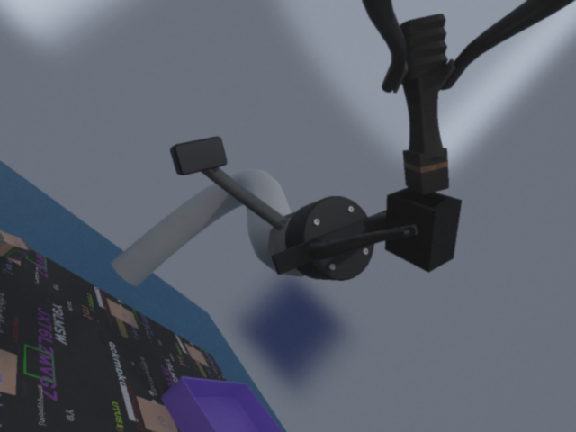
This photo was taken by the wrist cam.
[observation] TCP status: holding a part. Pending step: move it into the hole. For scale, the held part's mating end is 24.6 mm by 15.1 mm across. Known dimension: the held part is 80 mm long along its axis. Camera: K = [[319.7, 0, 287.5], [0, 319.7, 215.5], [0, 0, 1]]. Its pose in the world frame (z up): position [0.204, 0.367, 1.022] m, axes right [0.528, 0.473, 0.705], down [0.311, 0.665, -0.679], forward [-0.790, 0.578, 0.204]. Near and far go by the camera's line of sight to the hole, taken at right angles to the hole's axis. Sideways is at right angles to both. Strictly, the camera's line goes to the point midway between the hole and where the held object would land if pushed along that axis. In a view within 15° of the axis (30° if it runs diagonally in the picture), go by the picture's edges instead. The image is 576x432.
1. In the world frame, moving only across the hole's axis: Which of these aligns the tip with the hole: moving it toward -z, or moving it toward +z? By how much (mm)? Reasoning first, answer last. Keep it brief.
Move to the right ≈ -2.0 mm, along [0.82, 0.27, 0.51]
Move away from the viewer ≈ -3.3 mm, along [-0.58, 0.38, 0.73]
z: -2.0 × 0.51 + -3.3 × 0.73 = -3.4 mm
Final answer: -z, 3.4 mm
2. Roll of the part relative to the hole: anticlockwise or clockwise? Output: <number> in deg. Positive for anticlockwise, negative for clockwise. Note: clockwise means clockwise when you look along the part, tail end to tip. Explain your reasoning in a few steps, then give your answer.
Across its tip, its midline runs from [414, 190] to [441, 185]
Matched to the hole, that would run from [418, 191] to [436, 184]
So it's rolled about 31° clockwise
Final answer: -31
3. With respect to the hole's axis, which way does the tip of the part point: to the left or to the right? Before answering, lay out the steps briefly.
Tip at [427, 188]
50 mm back along its center line: [421, 91]
If it were straight, that would be at [436, 89]
The difference has a component of 16.1 px to the left
At about 2.24 px/mm, that's 16.1 / 2.24 = 7.2 mm
Its tail end leans asin(7.2 / 50) = 8° that way, so its tip points to the right
Final answer: right
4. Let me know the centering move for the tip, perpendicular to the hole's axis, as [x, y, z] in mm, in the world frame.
[0.3, -1.8, -3.4]
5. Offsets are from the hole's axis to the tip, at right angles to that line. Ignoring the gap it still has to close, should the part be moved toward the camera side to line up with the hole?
Yes
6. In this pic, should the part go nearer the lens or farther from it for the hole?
Nearer
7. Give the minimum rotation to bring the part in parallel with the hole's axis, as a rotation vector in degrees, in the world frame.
[0, 5, 9]
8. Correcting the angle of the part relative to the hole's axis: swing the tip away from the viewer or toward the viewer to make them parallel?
away
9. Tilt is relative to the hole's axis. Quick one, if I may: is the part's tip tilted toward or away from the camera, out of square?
Toward
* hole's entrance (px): [422, 197]
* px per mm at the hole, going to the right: 2.0
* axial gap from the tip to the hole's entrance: 4.2 mm
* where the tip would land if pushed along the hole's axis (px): [427, 195]
